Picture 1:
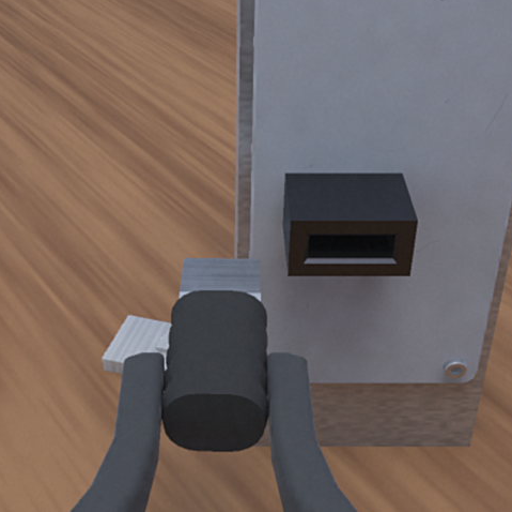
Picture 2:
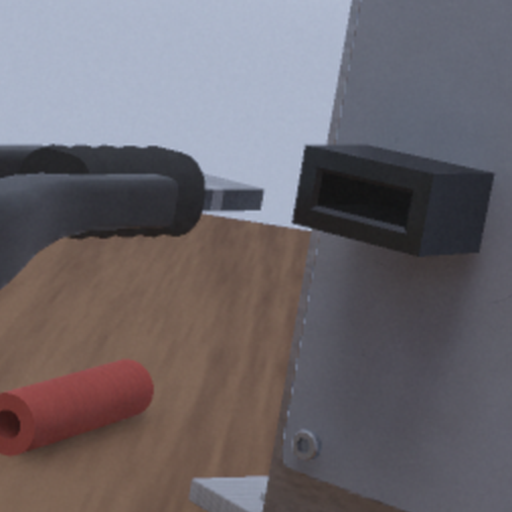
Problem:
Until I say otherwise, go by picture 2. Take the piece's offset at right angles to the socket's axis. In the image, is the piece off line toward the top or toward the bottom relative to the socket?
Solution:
Toward the top

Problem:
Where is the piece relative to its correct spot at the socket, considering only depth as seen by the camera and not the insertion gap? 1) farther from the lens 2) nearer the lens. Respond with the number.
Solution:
1

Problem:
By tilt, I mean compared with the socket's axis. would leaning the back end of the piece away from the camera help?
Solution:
no
